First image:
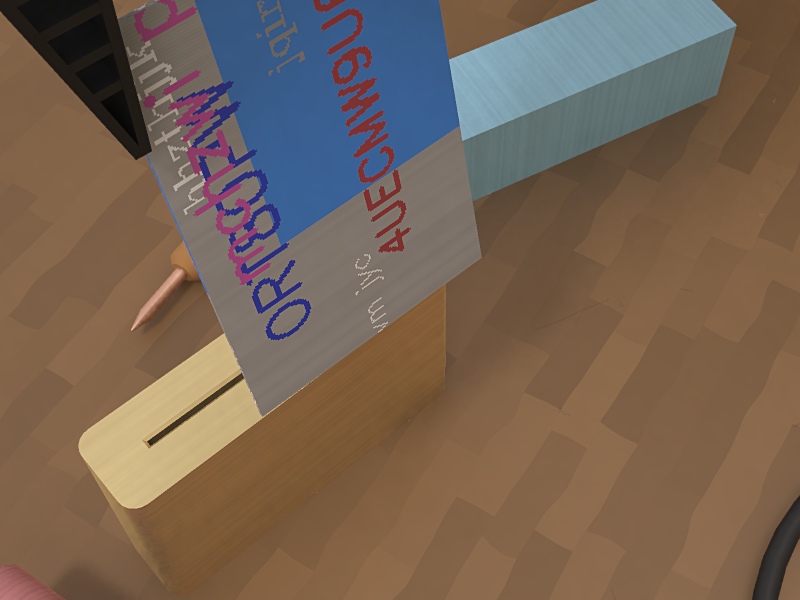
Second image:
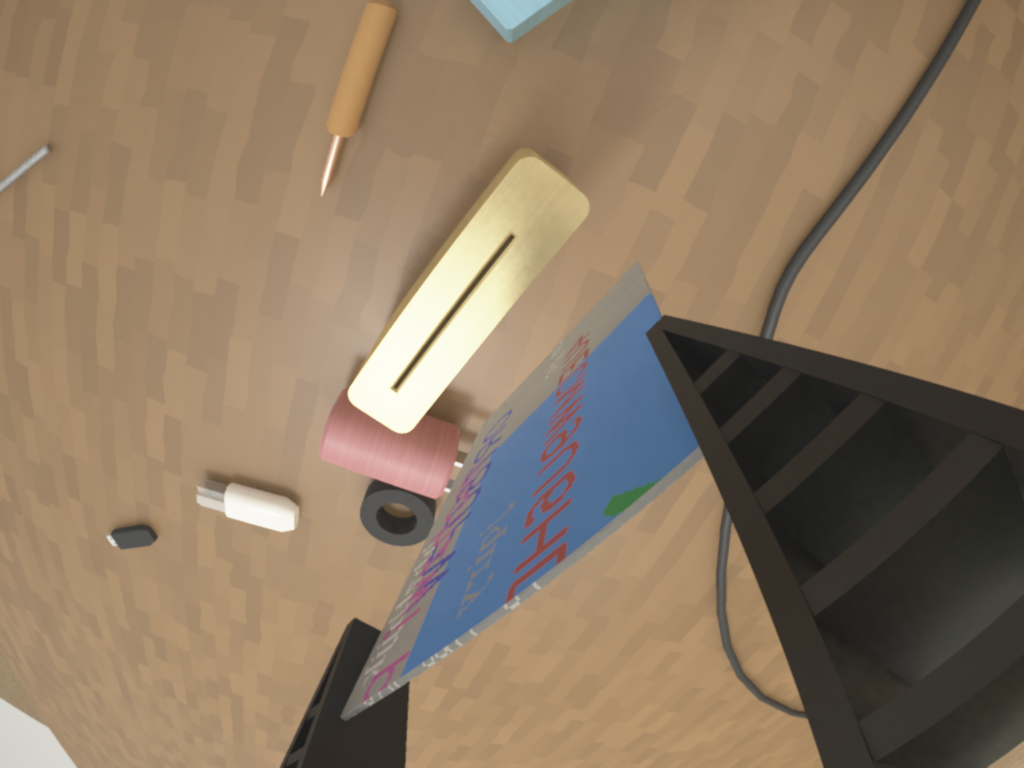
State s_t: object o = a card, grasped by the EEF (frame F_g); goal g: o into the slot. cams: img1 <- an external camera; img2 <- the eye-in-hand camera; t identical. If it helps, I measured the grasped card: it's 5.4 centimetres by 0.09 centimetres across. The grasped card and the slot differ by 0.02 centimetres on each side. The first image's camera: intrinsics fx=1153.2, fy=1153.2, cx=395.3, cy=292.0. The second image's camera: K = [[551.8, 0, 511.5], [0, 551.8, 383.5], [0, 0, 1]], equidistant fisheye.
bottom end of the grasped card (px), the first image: (375, 333)
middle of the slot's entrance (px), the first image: (255, 364)
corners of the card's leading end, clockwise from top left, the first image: (266, 410), (473, 259), (476, 261), (269, 413)
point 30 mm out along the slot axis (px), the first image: (234, 283)
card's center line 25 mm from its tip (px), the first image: (349, 244)
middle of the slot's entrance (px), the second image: (449, 316)
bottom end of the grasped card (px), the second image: (556, 348)
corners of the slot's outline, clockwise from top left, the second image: (508, 237), (513, 240), (398, 388), (394, 385)
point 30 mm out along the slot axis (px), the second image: (435, 365)
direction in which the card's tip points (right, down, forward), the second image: [0.16, -0.36, 0.92]
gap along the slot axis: 20 mm
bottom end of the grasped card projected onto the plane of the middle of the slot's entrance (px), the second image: (550, 318)
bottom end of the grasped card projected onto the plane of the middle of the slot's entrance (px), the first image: (379, 385)
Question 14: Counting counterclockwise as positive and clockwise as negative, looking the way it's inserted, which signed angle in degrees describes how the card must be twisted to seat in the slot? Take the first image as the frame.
2°
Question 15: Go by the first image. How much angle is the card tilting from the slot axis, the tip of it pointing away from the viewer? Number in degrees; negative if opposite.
-9
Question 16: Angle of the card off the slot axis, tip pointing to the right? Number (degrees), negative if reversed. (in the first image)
6
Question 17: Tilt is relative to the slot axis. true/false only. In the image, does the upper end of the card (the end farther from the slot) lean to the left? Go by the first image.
true
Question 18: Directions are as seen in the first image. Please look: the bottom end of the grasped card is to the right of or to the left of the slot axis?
right
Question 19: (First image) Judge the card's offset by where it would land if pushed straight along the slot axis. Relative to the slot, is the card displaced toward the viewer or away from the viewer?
Toward the viewer
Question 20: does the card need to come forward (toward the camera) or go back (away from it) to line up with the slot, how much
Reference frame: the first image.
back, 10 mm
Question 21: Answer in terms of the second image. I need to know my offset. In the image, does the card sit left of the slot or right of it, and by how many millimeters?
Right of it, 27 mm
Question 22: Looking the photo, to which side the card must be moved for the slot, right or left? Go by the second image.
Left
